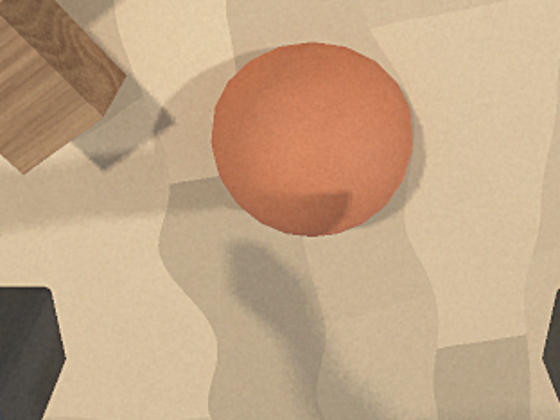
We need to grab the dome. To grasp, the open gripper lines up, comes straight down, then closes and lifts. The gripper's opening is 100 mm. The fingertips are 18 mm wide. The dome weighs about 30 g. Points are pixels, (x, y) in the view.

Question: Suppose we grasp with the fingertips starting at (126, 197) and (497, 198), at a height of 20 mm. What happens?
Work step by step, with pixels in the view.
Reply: Way in: clear.
The fingers overlap it by 9 mm from their tips.
They meet a corner or a slope.
That's too steep for friction to hold.
Answer: It slips out of the fingers as they lift.
